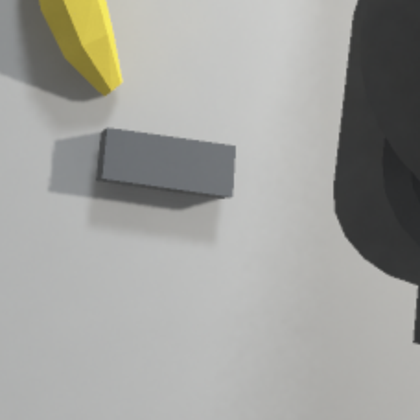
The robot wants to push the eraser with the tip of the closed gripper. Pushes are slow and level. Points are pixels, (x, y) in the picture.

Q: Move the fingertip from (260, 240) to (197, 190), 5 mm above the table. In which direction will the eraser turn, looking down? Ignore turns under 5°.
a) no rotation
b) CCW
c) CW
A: b
